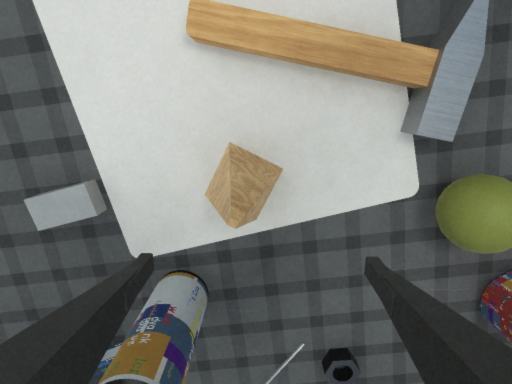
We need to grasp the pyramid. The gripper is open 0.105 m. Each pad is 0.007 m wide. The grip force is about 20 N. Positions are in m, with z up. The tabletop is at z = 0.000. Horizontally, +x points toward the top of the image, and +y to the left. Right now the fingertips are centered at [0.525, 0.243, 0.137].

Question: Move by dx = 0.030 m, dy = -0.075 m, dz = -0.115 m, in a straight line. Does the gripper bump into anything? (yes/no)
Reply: yes

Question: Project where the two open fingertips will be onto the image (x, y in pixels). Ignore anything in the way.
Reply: [287, 164] and [414, 165]

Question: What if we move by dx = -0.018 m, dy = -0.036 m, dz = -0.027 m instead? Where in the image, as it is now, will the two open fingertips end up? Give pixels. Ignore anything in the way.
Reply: [231, 267] and [408, 270]

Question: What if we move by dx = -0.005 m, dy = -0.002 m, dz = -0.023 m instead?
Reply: [170, 250] and [353, 253]

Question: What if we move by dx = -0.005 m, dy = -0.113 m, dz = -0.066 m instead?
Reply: [345, 224] and [496, 227]

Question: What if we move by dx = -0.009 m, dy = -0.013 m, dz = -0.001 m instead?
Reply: [181, 276] and [387, 280]
